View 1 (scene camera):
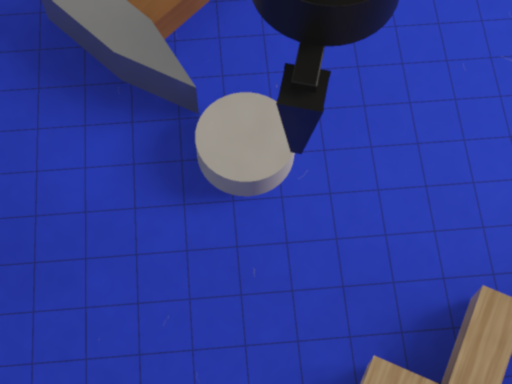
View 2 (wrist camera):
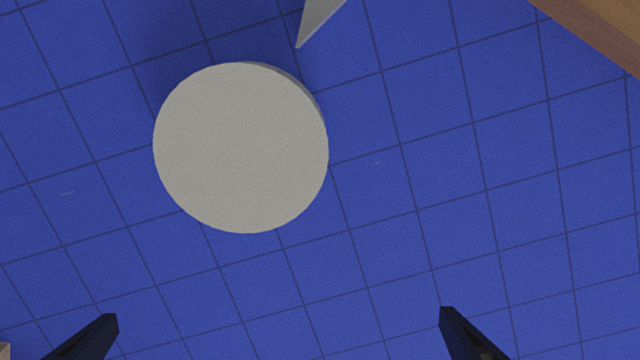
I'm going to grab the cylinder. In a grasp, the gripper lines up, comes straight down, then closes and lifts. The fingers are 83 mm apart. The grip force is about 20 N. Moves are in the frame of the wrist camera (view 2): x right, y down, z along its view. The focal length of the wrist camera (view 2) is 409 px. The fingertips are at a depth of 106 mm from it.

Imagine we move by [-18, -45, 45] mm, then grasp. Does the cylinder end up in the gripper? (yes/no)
yes

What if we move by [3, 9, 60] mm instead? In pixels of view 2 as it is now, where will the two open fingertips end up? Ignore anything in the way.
[198, 292] and [403, 288]

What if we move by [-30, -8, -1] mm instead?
[0, 292] and [325, 286]
